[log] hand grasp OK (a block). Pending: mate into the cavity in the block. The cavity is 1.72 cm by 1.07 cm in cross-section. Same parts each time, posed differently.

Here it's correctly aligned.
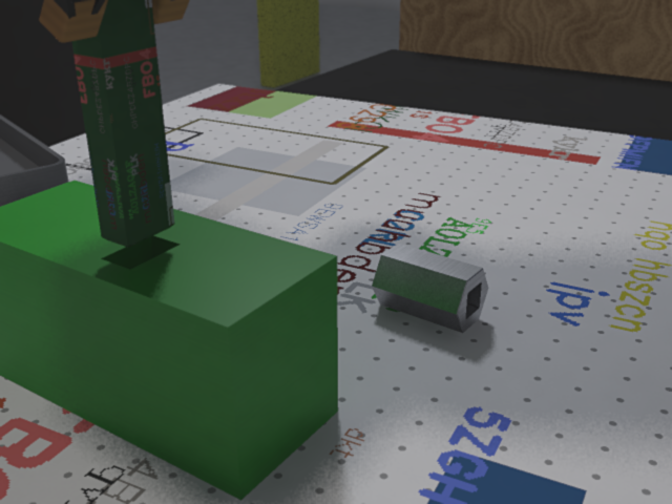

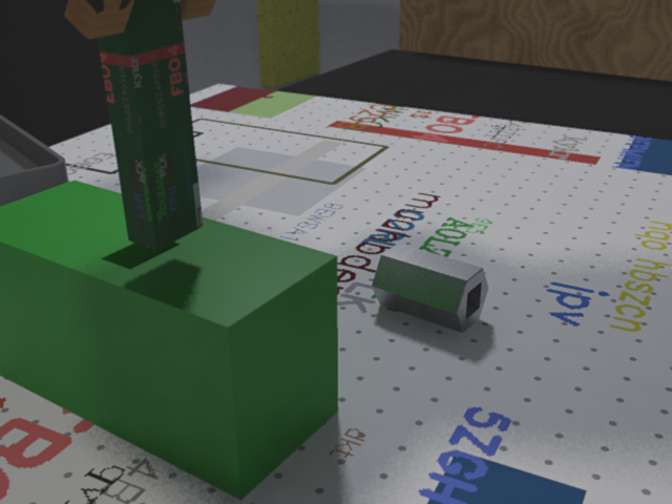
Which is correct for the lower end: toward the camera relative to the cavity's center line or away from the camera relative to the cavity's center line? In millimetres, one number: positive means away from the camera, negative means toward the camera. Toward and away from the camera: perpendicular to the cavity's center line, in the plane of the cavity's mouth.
-7.5

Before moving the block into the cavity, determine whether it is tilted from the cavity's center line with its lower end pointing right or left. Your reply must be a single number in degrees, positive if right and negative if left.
0.9
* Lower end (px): (166, 236)
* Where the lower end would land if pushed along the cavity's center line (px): (169, 260)

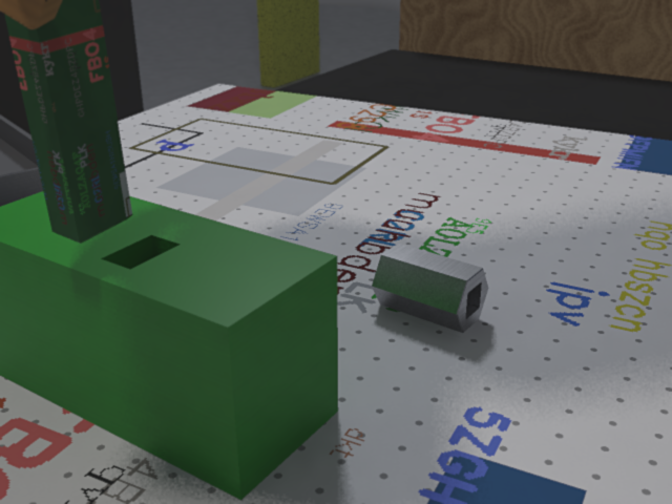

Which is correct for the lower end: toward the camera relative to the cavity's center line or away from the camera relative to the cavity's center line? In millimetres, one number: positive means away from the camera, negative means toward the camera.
-9.2

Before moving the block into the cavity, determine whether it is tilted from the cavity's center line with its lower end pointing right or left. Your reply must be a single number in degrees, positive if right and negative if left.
1.5
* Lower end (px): (93, 227)
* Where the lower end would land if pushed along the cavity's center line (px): (100, 272)
